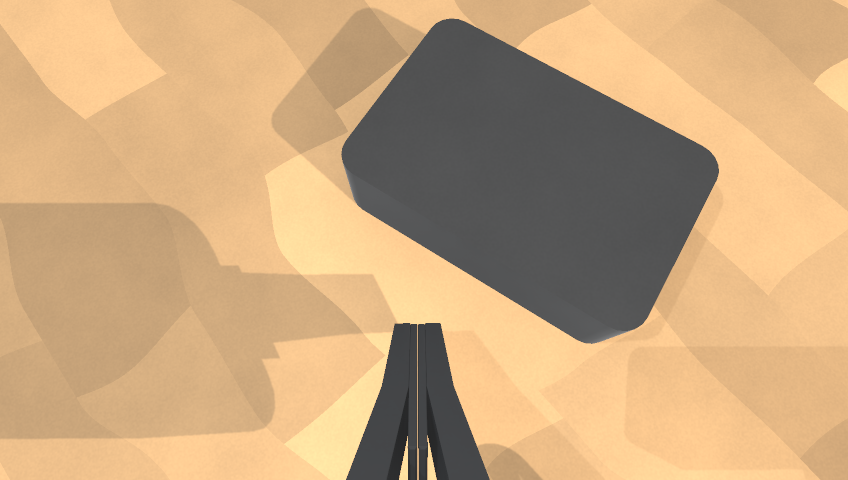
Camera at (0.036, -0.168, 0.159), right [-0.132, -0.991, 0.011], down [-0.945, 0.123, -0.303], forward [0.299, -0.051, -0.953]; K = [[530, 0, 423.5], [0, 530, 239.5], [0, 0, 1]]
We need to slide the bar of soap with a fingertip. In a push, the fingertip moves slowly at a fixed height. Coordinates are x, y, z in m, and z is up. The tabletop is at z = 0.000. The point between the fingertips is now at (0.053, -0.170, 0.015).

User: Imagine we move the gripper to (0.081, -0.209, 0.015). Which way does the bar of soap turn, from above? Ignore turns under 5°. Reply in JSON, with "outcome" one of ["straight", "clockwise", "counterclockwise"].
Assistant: {"outcome": "counterclockwise"}

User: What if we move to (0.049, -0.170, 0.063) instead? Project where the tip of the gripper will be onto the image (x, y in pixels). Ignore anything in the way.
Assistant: (420, 331)
